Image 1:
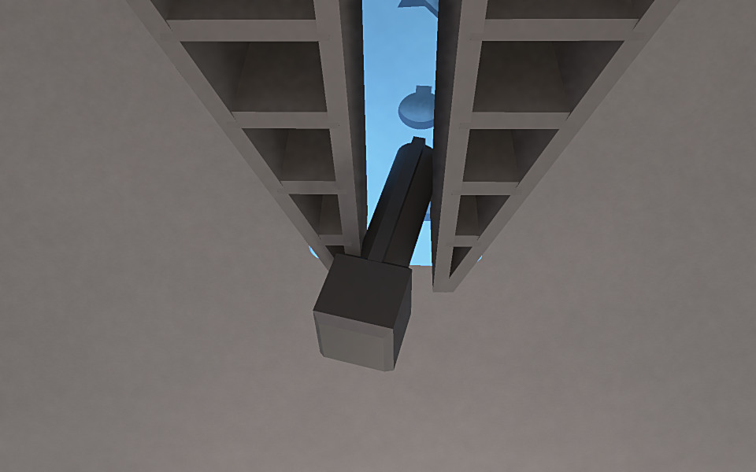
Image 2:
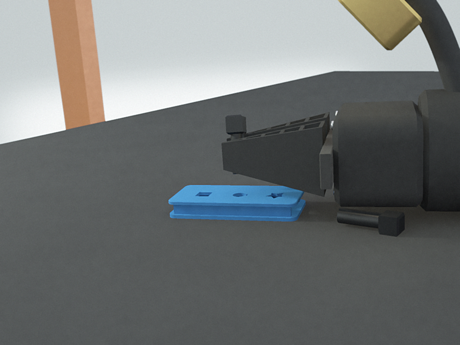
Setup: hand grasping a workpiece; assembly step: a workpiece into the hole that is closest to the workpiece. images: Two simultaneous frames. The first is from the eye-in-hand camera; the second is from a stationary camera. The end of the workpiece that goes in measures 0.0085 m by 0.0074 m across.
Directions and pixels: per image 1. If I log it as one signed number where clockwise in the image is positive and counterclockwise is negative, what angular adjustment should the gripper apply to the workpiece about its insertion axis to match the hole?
3°
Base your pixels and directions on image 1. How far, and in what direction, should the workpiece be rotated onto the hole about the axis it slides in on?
3 degrees clockwise
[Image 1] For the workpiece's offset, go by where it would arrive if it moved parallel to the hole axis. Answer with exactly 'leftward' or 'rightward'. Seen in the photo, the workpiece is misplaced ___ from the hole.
leftward
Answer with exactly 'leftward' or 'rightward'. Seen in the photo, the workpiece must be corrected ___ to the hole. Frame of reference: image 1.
rightward
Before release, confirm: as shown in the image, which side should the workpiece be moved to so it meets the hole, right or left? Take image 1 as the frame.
Right
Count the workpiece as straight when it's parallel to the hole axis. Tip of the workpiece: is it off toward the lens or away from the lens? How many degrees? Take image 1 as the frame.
Toward the lens, 2°
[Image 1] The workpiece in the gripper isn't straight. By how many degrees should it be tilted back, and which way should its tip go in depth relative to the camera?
2°, tip away from the camera
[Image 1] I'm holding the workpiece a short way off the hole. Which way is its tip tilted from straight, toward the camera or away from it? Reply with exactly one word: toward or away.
toward
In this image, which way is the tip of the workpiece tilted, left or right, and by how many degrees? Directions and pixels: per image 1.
Right, 15 degrees
